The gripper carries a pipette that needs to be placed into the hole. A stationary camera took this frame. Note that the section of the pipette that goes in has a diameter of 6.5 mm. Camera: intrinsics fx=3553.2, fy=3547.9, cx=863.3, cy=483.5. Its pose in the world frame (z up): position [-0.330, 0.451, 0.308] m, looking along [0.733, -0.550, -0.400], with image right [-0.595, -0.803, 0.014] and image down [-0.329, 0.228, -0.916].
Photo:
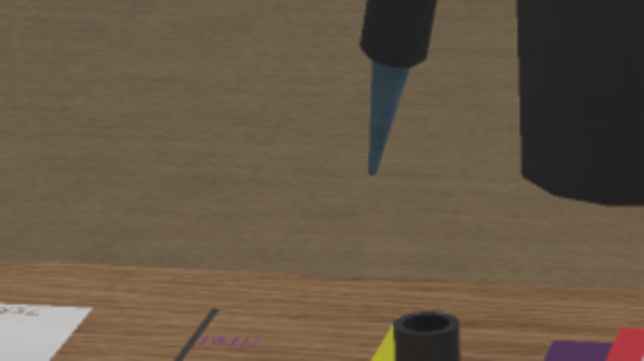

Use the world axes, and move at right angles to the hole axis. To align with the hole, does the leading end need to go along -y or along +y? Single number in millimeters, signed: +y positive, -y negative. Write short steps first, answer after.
Move right ≈ 7.7 mm, along [-0.48, -0.88, 0.00]
Move to the far side ≈ -1.2 mm, along [0.88, -0.48, 0.00]
y: 7.7 × -0.88 + -1.2 × -0.48 = -6.2 mm
Answer: -6.2

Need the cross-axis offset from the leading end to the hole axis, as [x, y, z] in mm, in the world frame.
[-4.8, -6.1, 0.0]

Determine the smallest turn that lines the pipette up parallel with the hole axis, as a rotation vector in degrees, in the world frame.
[-5, 13, 0]

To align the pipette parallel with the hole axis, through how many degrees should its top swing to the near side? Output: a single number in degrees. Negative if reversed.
-9
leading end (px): [372, 173]
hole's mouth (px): [426, 323]
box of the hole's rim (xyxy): [402, 314, 449, 331]
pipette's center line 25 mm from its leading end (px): [396, 33]
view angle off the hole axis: 69 degrees
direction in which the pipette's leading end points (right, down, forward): [-0.22, 0.84, 0.50]
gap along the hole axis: 25.5 mm
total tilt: 14 degrees
